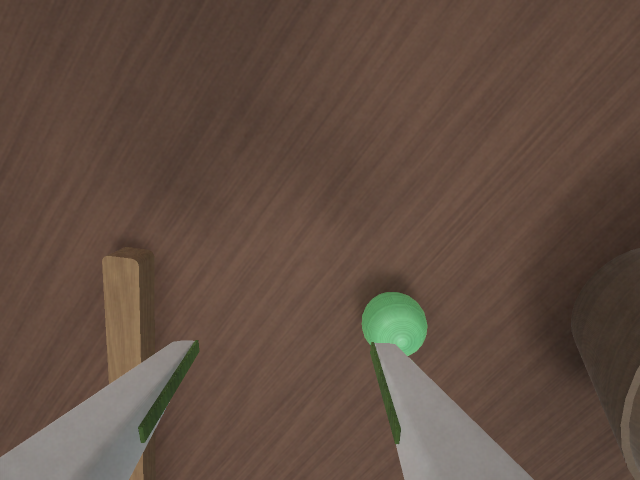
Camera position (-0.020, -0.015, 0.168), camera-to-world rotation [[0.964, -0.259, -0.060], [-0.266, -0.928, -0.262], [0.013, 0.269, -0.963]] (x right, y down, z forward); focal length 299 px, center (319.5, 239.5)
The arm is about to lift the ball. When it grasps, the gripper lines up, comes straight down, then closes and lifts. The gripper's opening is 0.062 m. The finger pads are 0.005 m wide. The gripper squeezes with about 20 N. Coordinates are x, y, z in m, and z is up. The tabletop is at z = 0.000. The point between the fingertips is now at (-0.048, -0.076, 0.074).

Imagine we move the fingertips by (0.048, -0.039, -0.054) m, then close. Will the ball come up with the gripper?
Yes.

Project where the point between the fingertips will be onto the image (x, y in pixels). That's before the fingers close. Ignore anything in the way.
(396, 325)
